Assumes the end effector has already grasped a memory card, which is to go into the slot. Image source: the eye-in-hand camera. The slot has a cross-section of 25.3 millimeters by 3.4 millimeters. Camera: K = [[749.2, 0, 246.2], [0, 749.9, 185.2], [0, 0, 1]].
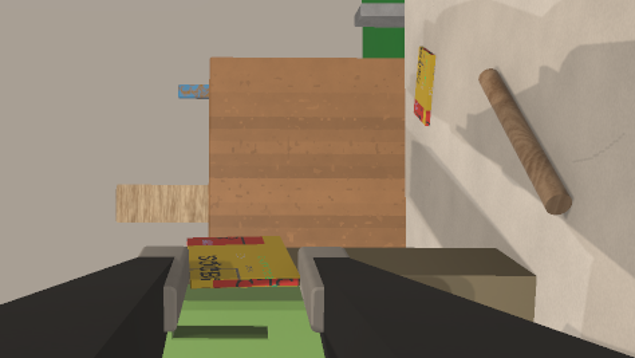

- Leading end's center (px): [233, 240]
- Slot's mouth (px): [220, 332]
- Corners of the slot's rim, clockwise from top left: [172, 326], [268, 326], [268, 338], [172, 338]
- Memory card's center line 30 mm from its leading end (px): [245, 279]
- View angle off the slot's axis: 20°
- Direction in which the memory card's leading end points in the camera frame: [-0.10, -0.22, 0.97]
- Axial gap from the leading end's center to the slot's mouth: 1.3 mm
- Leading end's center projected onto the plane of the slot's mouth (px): [233, 239]

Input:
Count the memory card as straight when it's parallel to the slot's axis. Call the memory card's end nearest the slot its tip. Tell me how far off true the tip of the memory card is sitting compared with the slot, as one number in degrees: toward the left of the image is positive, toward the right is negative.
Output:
6°

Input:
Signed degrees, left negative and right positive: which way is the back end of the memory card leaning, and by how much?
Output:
+6°

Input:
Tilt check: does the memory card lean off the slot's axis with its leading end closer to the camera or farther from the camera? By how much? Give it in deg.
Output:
Closer, 4°

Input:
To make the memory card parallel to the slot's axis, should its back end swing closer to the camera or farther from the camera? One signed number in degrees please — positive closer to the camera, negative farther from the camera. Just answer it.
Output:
4

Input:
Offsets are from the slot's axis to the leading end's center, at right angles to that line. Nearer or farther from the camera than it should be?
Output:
nearer

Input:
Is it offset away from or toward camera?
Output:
Toward
